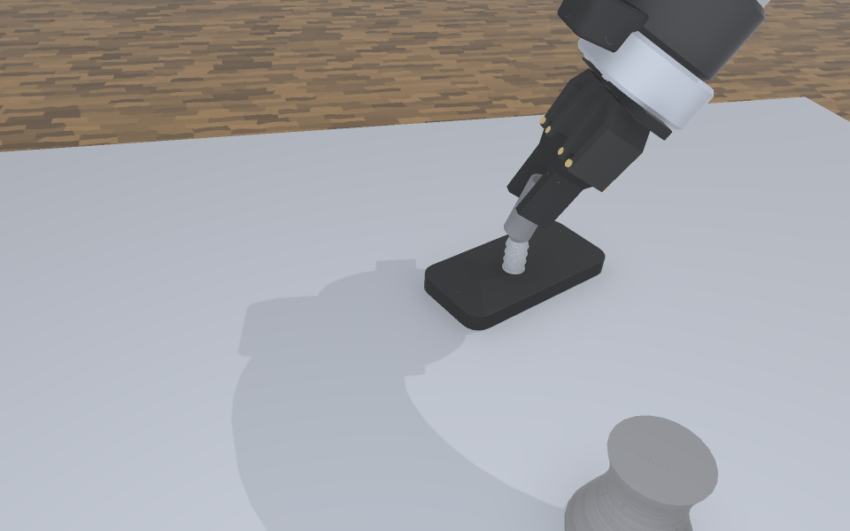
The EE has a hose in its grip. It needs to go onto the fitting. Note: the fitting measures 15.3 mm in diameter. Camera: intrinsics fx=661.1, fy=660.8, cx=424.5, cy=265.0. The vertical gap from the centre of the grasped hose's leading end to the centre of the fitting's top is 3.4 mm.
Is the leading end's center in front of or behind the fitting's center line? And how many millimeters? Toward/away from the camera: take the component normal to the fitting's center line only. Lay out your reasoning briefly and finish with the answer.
Leading end at [516, 232], fitting at [518, 237]
Gap along the axis ≈ 3.4 mm
Pushed straight on, it lands at [516, 236]
Its miss has a component of 1.2 px away from the viewer
Scale that way ≈ 0.85 px/mm
Offset = 1.2 / 0.85 = 1.4 mm
Answer: 1.4 mm behind
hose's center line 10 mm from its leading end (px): [523, 220]
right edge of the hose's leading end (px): [530, 237]
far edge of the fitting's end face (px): [519, 232]
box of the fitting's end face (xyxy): [509, 232, 527, 243]
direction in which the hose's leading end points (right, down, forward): [-0.35, 0.72, 0.60]
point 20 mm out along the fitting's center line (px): [522, 211]
